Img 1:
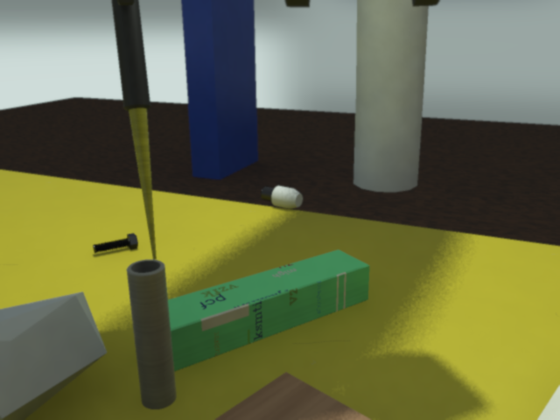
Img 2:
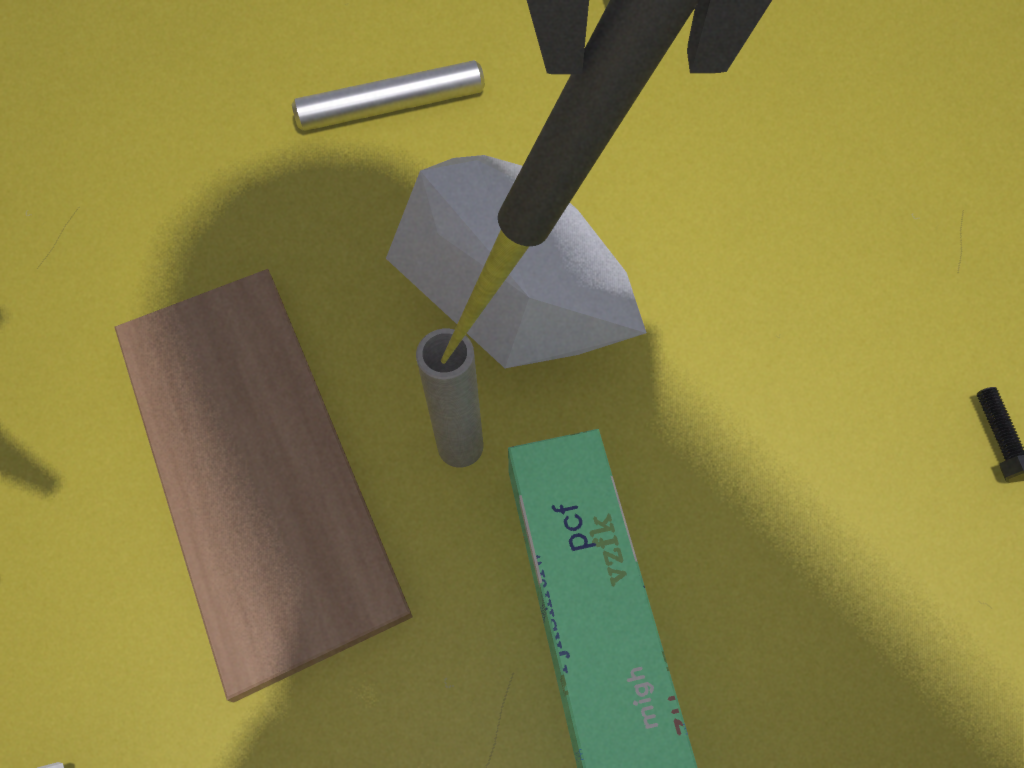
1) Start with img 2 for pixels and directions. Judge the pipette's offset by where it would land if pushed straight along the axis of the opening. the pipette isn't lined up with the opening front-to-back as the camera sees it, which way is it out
forward, toward the camera
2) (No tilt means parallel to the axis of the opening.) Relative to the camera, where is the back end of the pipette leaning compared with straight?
Toward the camera
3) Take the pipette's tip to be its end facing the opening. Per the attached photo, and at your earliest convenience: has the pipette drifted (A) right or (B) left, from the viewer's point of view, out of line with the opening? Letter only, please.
B
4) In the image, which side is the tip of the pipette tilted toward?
Left
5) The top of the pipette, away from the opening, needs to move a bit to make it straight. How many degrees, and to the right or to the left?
19° to the left
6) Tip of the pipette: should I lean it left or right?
Right.
